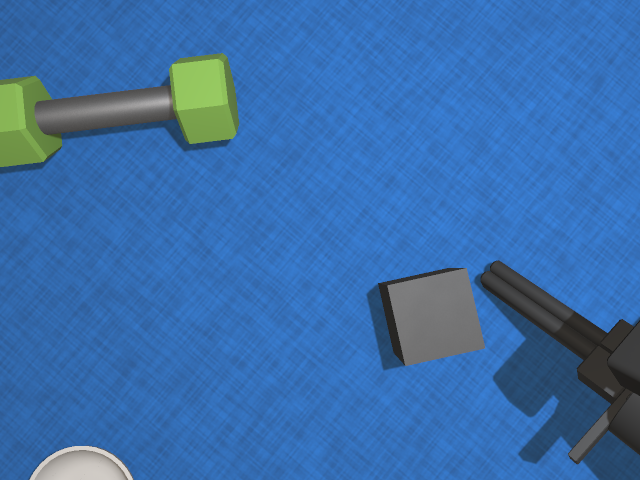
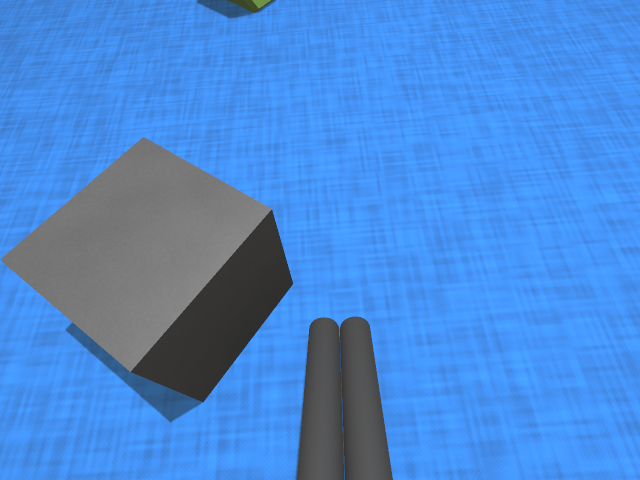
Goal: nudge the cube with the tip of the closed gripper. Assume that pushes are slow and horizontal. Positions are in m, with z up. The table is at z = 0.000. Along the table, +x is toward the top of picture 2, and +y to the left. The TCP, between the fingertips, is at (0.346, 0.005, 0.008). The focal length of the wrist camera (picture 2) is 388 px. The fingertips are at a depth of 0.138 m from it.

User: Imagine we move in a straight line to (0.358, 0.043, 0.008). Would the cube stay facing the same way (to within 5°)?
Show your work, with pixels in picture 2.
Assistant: The push goes from (339, 337) to (238, 307).
In picture 2, it goes mostly left.
The center of mass is at (174, 274). Projected to the push's height, it's at (193, 295).
The push's line passes through the center of mass.
Pushing left, through the center of mass, slides it with almost no turn.
Answer: Yes.
